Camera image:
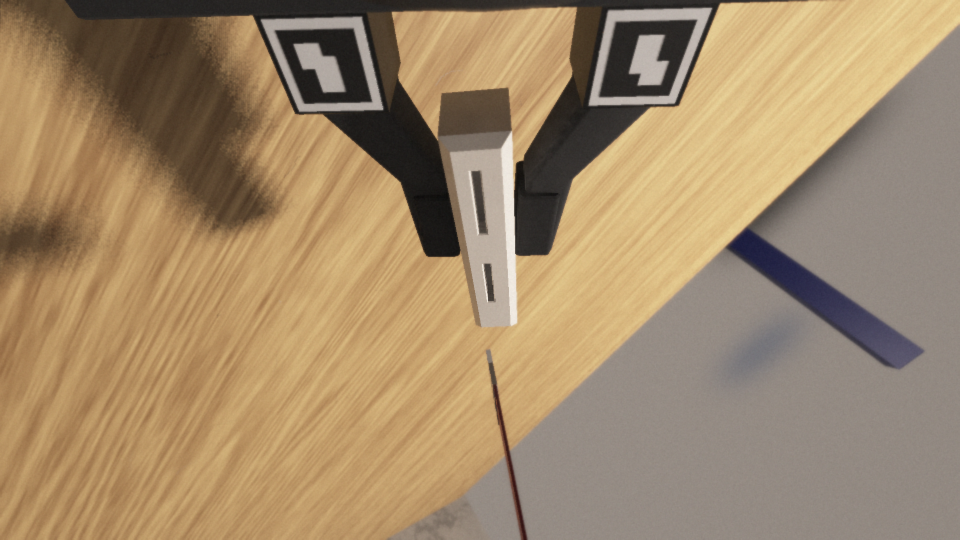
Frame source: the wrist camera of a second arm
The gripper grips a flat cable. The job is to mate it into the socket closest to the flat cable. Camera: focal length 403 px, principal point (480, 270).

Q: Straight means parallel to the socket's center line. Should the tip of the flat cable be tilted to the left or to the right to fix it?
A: The tip should be tilted to the right.
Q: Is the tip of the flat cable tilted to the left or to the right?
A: The tip is tilted to the left.
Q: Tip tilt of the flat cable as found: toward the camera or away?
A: As found, the tip is tilted 15° away from the camera.
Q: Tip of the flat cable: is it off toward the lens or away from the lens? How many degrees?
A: Away from the lens, 15°
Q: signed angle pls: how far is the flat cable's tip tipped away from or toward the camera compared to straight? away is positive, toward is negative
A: +15°
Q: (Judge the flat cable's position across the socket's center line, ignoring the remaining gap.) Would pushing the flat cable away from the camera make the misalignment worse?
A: Yes
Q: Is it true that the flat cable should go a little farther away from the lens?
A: No
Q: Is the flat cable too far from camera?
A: Yes
